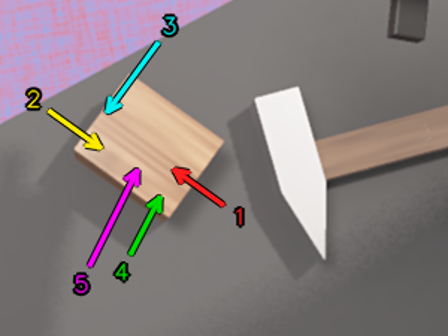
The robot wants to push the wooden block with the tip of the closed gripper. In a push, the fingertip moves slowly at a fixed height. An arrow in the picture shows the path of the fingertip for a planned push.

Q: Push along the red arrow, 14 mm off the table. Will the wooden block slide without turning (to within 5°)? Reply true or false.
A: true
